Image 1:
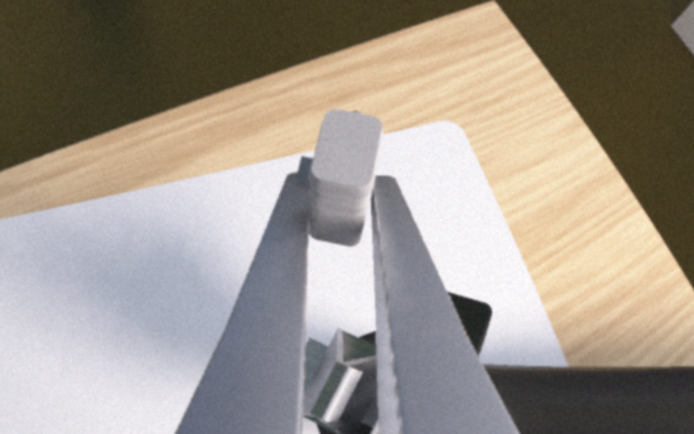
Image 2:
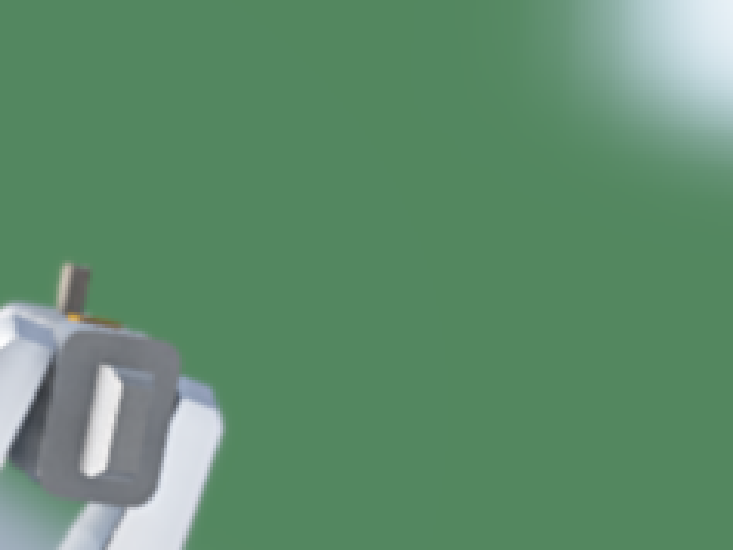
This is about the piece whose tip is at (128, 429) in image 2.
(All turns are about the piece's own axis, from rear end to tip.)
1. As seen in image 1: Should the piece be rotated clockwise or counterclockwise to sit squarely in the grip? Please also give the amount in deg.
Counterclockwise, 10.7°
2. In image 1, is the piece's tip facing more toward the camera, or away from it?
Away
